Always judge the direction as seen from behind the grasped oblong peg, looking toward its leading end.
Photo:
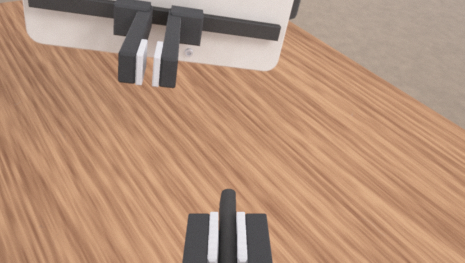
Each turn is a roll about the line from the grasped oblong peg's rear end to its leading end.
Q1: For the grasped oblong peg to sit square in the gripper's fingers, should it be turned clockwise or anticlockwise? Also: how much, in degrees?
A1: anticlockwise, 8 deg
